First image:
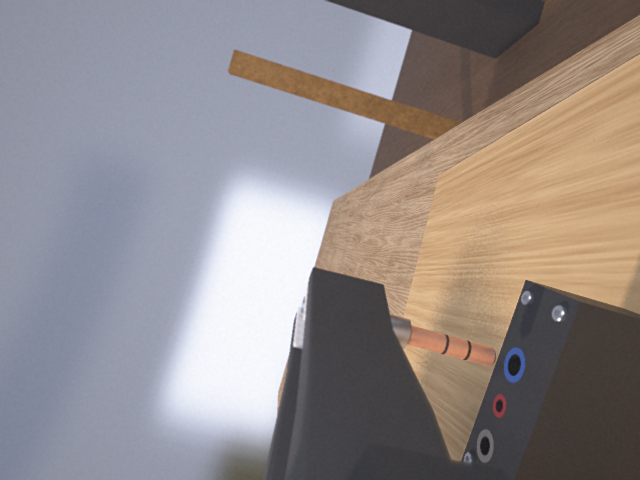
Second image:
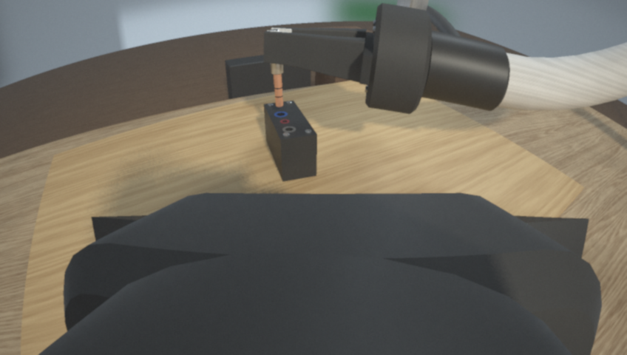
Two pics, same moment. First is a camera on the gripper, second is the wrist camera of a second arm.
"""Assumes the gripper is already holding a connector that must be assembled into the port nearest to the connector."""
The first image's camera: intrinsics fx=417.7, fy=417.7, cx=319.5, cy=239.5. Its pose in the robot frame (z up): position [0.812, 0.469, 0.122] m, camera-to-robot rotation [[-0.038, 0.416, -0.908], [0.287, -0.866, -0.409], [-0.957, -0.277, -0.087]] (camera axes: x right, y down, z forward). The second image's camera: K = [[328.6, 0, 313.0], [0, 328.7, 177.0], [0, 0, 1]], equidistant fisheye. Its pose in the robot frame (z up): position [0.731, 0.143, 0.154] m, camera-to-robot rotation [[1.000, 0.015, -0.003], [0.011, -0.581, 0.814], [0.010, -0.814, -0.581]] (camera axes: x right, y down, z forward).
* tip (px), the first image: [492, 357]
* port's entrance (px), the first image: [514, 364]
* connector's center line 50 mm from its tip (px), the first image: [346, 318]
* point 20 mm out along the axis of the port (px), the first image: [457, 349]
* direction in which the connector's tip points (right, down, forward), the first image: [0.96, 0.27, 0.05]
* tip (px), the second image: [279, 106]
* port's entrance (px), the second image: [280, 114]
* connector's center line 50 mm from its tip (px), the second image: [275, 48]
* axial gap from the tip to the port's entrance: 7.5 mm
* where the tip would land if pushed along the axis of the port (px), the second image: [279, 114]
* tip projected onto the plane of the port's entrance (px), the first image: [513, 363]

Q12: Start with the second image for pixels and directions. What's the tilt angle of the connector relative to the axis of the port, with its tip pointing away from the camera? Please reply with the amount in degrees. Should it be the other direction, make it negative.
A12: +1

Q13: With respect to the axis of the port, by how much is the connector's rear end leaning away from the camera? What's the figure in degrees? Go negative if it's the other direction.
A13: -1

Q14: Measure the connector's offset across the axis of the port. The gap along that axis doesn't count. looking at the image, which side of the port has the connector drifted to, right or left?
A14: left

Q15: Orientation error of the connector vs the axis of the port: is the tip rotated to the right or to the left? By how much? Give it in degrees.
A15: right, 2°

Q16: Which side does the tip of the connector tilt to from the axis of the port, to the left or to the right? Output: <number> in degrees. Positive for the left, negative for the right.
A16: -2

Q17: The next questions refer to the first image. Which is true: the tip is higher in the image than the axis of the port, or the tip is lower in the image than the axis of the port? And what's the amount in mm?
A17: higher, 0.5 mm

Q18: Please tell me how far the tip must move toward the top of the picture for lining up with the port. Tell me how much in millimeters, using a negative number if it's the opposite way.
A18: -0.5
